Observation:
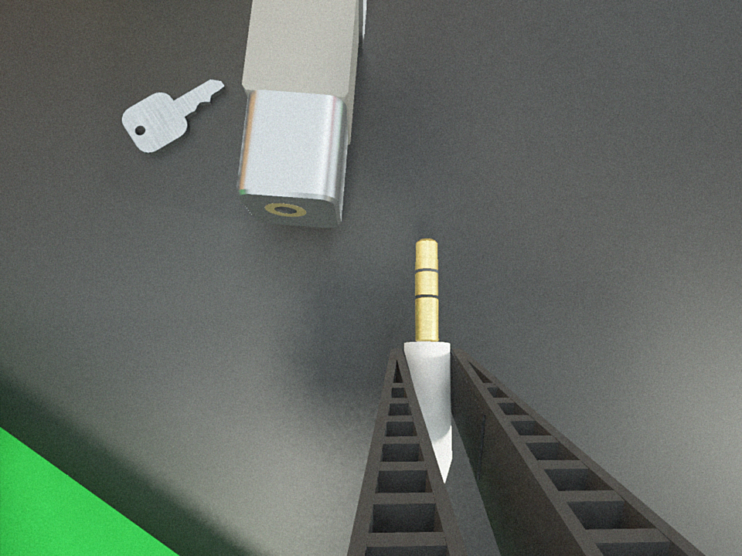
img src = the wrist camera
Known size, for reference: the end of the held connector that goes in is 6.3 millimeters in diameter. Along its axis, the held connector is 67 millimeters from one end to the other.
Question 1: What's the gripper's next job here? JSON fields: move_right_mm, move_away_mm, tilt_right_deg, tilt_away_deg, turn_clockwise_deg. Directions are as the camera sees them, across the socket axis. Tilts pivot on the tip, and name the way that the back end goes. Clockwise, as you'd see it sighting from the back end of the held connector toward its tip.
{"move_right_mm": -43.0, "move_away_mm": 8.6, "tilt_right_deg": -2, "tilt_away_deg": 3, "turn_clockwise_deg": 0}
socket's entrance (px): (285, 210)
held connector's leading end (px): (426, 240)
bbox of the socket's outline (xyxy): [274, 206, 296, 213]
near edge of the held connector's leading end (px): (427, 238)
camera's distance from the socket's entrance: 14.5 cm
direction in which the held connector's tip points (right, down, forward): [0.02, -0.97, 0.22]
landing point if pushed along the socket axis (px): (427, 213)
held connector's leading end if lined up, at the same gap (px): (282, 236)
